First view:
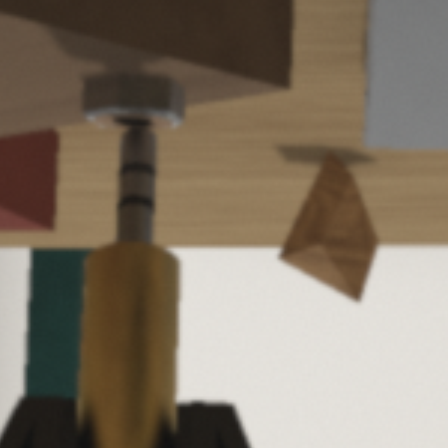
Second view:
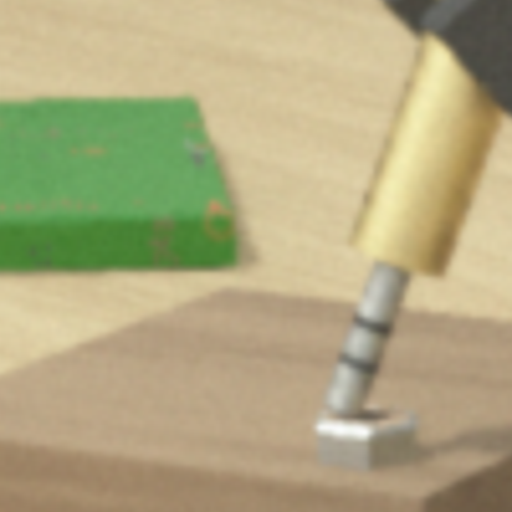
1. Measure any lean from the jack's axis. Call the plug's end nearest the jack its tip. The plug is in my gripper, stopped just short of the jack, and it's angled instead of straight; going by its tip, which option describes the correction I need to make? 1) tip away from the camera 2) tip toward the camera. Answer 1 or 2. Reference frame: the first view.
2

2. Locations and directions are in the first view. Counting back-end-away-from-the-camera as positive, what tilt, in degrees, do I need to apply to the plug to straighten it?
20.9 degrees

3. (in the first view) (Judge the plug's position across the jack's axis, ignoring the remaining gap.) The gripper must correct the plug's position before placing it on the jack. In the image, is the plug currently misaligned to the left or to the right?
To the right

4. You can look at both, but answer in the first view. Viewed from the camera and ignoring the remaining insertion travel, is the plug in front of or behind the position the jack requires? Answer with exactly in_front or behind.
behind

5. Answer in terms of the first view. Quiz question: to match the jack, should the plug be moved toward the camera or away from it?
Toward it
